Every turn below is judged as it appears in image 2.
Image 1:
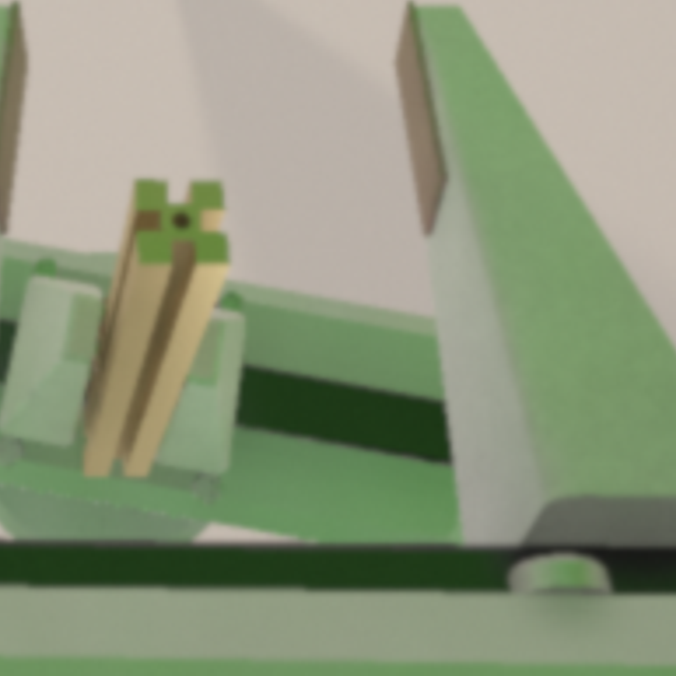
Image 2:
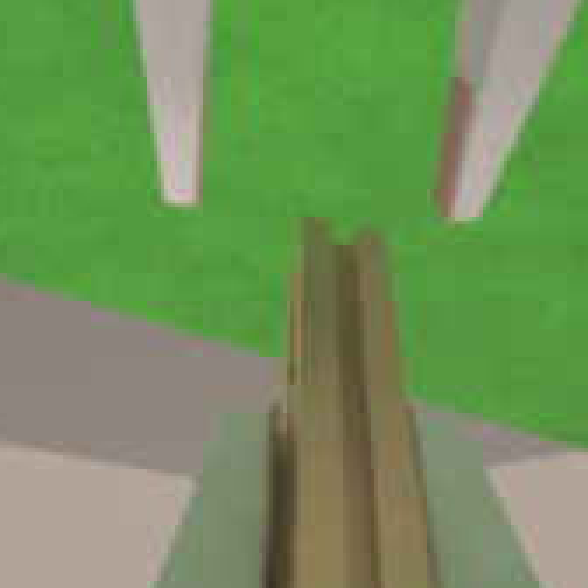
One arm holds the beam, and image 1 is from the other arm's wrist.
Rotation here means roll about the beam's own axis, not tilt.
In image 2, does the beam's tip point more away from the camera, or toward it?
away
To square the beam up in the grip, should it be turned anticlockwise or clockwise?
anticlockwise
